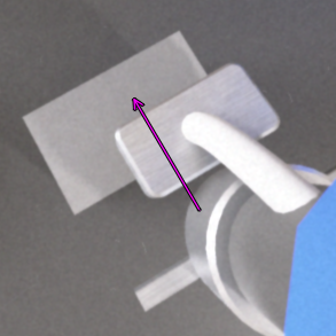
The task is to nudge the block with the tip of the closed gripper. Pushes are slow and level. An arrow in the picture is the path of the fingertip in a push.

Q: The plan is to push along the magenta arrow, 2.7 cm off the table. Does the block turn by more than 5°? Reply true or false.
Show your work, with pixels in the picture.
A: The push goes from [199, 209] to [134, 99].
In the picture, it goes mostly up.
The center of mass is at [121, 125].
The push's line passes right of the center of mass.
Pushing up, right of the center of mass, turns it counterclockwise.
Answer: true
